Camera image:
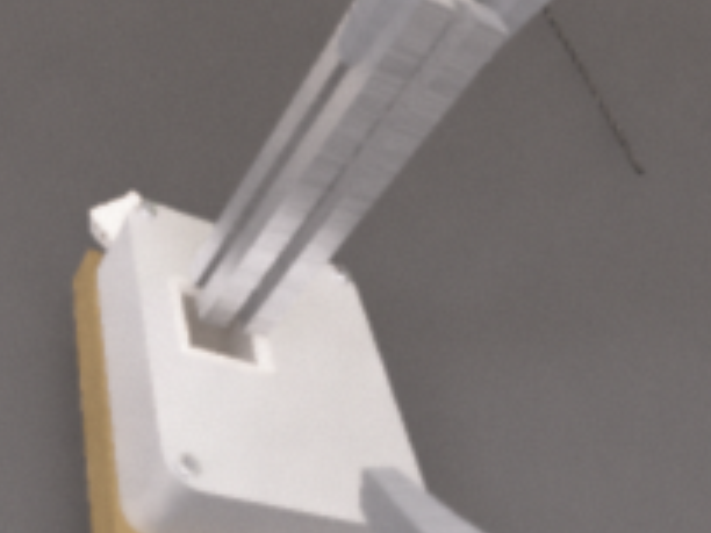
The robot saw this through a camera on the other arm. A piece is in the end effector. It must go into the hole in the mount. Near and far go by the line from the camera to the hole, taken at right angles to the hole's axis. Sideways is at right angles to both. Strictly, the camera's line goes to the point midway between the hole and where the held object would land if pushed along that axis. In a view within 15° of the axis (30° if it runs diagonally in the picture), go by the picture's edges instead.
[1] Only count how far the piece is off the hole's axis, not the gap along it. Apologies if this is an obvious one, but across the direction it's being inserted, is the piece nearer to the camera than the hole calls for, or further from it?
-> further

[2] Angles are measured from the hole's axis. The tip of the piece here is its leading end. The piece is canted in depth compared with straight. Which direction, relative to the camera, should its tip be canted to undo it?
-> Toward the camera
